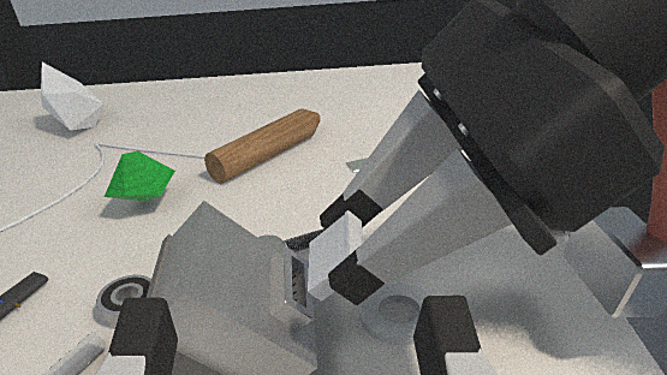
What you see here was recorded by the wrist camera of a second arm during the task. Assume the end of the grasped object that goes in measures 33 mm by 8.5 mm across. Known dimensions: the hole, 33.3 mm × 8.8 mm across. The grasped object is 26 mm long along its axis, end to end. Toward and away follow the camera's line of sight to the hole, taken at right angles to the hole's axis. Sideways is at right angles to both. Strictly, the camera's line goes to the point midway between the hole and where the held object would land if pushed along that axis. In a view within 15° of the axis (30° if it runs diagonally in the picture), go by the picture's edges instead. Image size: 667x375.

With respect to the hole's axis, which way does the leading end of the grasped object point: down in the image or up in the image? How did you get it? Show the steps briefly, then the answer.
Leading end at [314, 271]
20 mm back along its center line: [346, 247]
If it were straight, that would be at [345, 244]
The difference has a component of 2.5 px down in the image
At about 2.26 px/mm, that's 2.5 / 2.26 = 1.1 mm
Its tail end leans asin(1.1 / 20) = 3° that way, so its leading end points up in the image
Answer: Up
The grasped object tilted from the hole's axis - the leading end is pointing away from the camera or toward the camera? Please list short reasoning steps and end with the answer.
If it were straight, the grasped object would be seen about 64° from end-on
It's seen about 59° from end-on
Its tail end leans 64 - 59 = 5° toward the camera, so its leading end points away from the camera
Answer: Away
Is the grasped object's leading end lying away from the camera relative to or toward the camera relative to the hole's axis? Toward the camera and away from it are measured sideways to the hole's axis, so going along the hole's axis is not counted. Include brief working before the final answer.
Leading end at [314, 271], hole at [298, 280]
Gap along the axis ≈ 13.4 mm
Pushed straight in, it lands at [295, 287]
Its miss has a component of 6.8 px toward the camera
Scale that way ≈ 0.98 px/mm
Offset = 6.8 / 0.98 = 6.9 mm
Answer: Toward
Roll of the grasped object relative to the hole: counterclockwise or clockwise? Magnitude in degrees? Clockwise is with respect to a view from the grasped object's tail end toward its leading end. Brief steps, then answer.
Across its leading end, its midline runs from [308, 266] to [321, 275]
Matched to the hole, that would run from [308, 266] to [321, 275]
So it's rolled about 0°
Answer: 0°
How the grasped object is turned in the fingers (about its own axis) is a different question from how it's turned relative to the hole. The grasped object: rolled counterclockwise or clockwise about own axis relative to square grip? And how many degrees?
0°
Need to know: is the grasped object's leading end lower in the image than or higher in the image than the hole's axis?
Lower
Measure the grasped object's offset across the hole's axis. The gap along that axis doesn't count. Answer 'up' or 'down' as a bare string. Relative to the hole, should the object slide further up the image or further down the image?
up
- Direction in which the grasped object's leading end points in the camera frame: [-0.68, 0.49, 0.55]
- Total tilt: 6°
